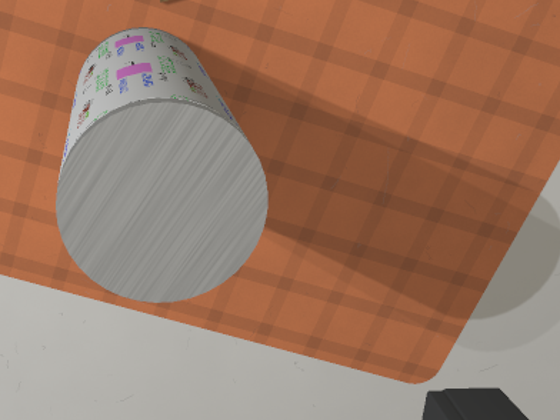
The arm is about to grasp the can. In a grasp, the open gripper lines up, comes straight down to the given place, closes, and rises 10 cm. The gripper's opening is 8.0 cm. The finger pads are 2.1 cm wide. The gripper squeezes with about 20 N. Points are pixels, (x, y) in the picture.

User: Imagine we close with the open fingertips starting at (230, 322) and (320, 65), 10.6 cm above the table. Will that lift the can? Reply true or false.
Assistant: false
